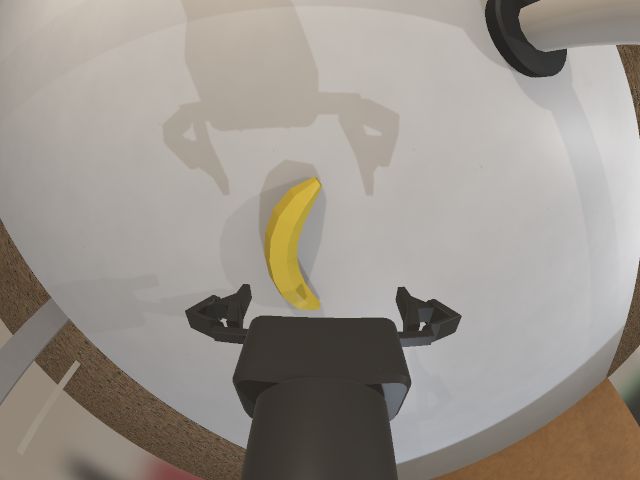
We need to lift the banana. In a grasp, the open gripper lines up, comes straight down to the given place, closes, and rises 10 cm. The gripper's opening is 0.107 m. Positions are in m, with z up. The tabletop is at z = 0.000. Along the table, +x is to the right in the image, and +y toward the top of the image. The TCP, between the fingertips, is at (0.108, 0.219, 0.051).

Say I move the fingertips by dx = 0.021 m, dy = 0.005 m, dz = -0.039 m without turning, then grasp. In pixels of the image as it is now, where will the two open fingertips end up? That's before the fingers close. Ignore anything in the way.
(285, 260) and (410, 262)

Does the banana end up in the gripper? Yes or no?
No

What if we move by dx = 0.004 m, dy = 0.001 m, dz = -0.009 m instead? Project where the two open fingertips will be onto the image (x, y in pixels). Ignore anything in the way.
(259, 283) and (399, 285)

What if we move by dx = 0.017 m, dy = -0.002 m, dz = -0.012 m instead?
(275, 285) and (412, 287)
